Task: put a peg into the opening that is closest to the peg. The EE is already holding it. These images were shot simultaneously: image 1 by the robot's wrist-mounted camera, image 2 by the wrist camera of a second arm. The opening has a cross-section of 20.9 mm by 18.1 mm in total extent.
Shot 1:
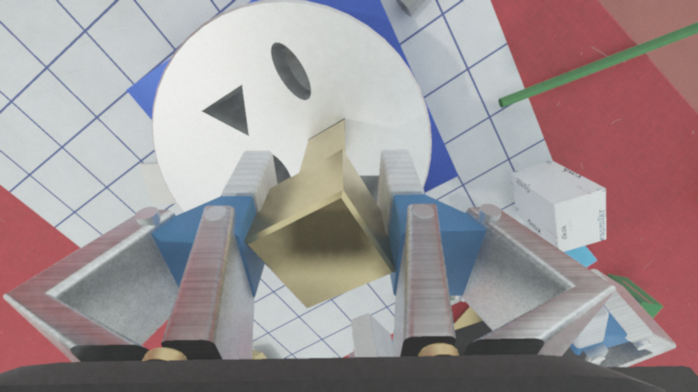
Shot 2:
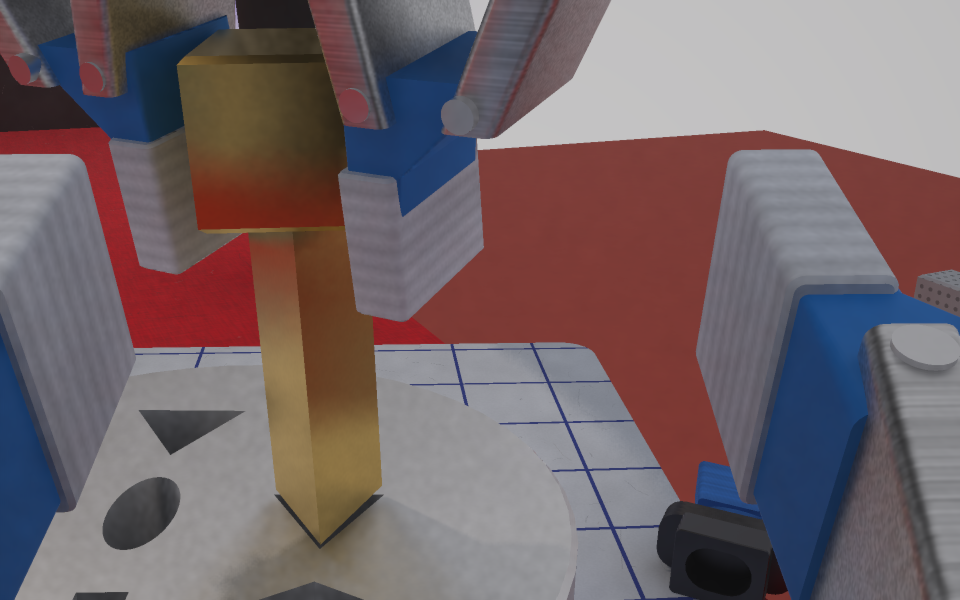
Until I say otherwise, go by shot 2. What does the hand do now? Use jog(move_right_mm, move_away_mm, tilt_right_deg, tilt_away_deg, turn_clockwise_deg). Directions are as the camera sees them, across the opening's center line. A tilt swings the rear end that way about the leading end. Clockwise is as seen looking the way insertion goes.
jog(-0.1, -0.1, 3, 3, 0)
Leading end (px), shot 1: (332, 139)
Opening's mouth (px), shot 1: (332, 139)
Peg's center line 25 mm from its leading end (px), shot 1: (330, 160)
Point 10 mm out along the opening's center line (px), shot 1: (332, 145)
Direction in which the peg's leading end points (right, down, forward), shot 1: [-0.02, -0.50, 0.87]
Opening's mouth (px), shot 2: (326, 511)
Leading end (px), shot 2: (326, 507)
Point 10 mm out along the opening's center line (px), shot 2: (325, 463)
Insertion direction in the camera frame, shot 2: [-0.03, 0.94, 0.34]
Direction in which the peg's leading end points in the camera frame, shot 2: [0.01, 0.92, 0.40]
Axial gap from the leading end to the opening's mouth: 1 mm
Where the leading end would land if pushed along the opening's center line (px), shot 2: (326, 511)
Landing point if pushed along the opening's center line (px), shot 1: (332, 139)
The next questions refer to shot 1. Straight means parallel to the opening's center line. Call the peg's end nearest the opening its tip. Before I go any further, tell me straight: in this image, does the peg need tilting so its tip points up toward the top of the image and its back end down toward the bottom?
No
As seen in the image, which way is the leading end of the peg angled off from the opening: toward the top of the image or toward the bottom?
top
